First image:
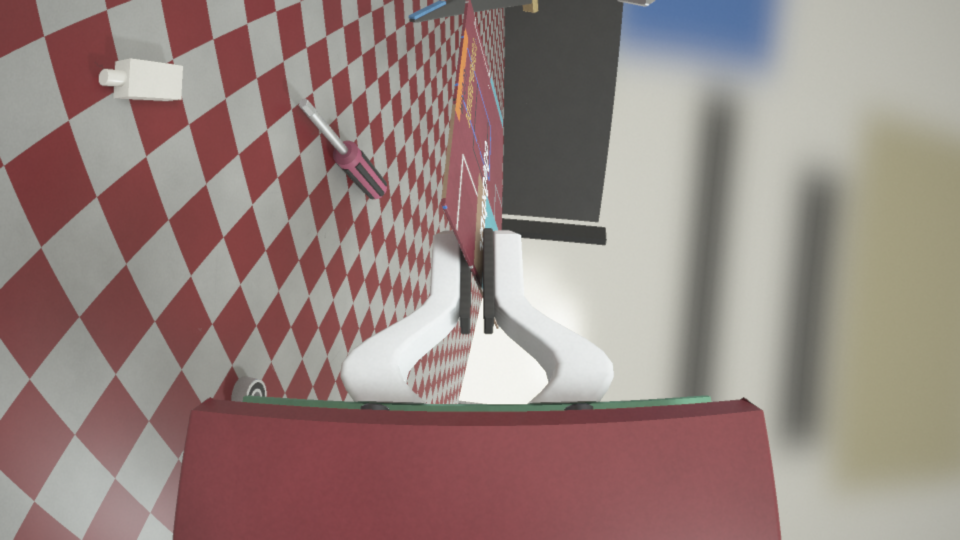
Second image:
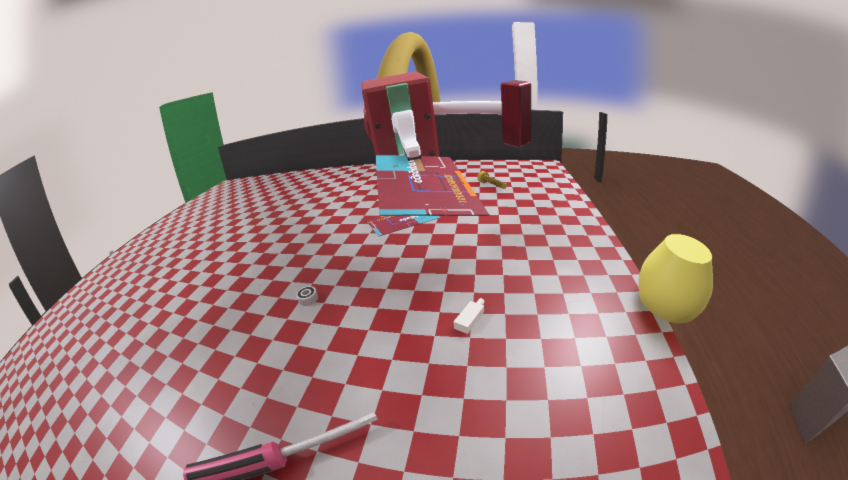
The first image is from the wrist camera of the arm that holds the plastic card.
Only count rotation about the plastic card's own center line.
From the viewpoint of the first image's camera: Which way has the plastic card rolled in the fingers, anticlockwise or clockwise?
anticlockwise

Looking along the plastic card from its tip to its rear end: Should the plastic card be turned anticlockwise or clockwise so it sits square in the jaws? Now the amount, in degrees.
13.1° anticlockwise

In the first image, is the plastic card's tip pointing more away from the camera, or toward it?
away

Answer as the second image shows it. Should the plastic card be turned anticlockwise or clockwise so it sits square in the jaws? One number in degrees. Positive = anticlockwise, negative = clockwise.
13.1
